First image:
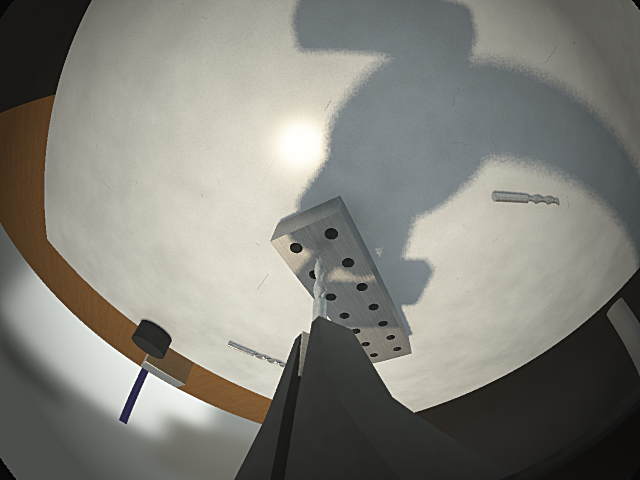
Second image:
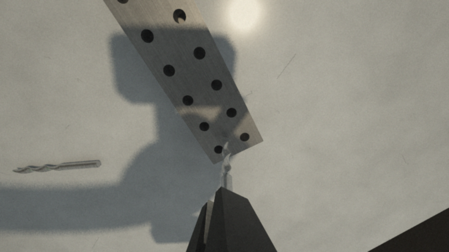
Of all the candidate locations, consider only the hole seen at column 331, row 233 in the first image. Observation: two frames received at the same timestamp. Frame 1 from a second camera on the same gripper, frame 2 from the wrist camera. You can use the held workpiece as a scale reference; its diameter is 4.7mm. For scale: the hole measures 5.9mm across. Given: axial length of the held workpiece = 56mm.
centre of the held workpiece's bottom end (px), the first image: (320, 252)
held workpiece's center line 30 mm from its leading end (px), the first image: (319, 299)
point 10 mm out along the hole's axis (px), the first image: (330, 247)
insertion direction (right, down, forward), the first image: [0.06, -0.55, 0.83]
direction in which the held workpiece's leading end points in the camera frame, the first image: [0.00, -0.48, 0.88]
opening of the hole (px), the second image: (218, 149)
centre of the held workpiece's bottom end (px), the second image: (226, 139)
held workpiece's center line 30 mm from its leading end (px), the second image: (226, 175)
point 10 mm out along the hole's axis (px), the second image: (219, 158)
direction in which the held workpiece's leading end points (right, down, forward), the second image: [0.00, -0.48, 0.88]
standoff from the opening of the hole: 2 mm
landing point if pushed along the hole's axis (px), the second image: (226, 137)
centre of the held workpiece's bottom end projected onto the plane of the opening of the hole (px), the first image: (321, 249)
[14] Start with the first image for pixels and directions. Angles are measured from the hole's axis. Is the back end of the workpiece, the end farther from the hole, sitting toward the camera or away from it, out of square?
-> Toward the camera
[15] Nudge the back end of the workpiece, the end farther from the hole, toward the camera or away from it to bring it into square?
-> Away from it
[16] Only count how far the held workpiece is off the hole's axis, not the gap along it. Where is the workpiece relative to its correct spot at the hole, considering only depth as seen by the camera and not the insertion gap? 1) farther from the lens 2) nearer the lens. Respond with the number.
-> 1
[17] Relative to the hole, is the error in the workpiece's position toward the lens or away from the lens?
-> Away from the lens
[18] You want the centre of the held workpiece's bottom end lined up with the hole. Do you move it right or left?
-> right
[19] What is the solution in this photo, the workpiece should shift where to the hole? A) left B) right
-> B
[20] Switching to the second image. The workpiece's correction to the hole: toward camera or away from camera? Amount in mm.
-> Away from camera, 8 mm.
